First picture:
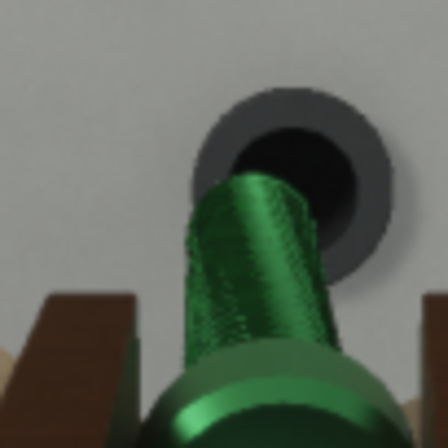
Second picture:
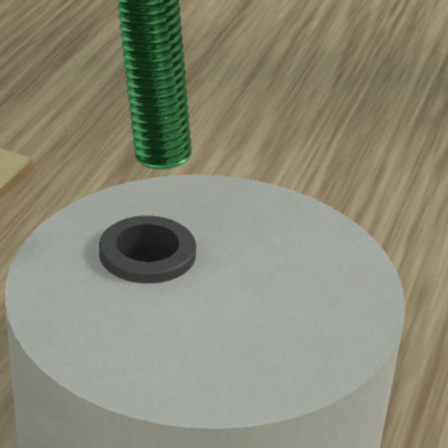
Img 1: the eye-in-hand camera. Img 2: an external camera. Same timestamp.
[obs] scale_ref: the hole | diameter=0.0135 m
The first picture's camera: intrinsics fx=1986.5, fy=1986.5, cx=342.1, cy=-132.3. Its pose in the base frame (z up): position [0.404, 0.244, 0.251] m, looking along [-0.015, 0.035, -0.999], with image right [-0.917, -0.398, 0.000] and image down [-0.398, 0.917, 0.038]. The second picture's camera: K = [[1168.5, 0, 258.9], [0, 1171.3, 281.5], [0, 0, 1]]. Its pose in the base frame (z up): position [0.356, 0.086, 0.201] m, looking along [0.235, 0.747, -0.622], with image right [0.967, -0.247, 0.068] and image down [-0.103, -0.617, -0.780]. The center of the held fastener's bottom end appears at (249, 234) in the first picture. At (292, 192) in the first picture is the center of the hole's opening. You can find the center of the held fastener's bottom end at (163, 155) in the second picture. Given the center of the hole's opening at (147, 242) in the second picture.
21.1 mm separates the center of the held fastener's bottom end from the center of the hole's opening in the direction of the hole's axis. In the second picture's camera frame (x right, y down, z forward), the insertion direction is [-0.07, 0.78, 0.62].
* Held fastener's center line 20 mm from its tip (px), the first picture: (257, 306)
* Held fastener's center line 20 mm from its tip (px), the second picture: (154, 66)
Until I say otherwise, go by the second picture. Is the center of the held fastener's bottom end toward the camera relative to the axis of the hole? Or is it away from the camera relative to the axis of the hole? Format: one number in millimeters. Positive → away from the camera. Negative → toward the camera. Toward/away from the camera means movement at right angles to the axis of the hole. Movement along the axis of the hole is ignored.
1.5
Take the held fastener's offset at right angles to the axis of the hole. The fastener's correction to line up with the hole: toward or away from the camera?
Toward
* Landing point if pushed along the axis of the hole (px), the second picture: (161, 238)
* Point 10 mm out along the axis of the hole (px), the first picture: (289, 213)
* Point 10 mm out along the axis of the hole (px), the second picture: (148, 204)
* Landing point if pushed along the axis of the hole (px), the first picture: (259, 188)
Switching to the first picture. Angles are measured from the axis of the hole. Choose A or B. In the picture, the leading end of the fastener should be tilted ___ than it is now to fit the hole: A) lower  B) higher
A
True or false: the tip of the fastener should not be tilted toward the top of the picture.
True
